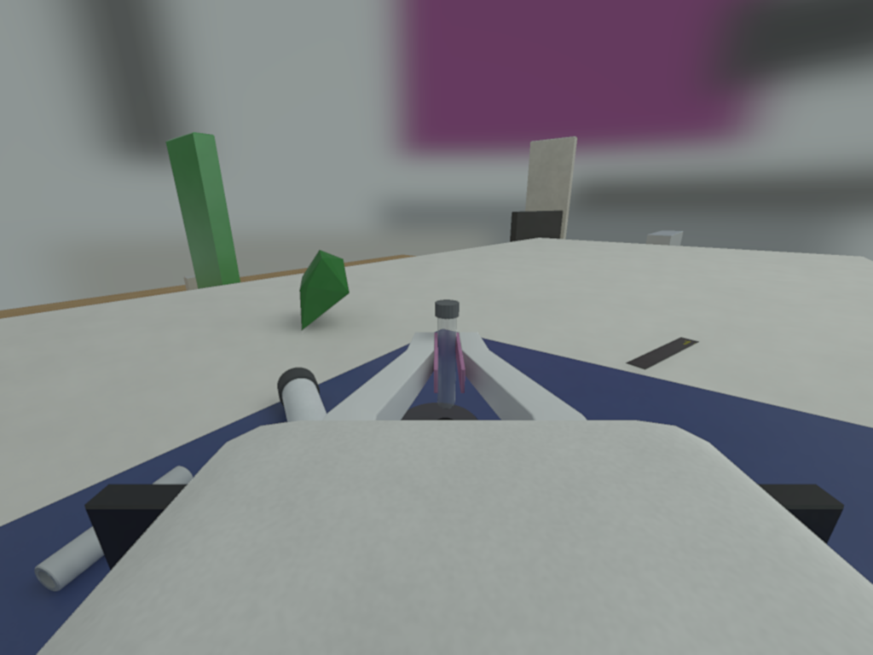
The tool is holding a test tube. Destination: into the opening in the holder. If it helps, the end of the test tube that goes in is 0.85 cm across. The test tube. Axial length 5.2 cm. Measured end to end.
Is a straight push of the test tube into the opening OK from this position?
Yes. It's lined up and straight, so push it straight in.
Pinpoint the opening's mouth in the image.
(445, 422)
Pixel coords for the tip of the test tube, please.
(446, 407)
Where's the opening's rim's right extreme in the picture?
(455, 422)
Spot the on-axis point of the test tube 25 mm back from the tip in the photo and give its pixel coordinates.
(446, 359)
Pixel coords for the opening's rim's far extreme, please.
(445, 417)
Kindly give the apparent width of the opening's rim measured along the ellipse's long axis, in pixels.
19
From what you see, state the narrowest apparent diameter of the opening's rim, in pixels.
11
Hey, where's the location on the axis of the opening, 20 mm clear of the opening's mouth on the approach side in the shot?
(445, 385)
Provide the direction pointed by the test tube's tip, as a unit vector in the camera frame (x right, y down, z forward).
[0.00, 0.94, 0.33]
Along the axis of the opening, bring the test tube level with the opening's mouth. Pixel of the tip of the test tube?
(445, 422)
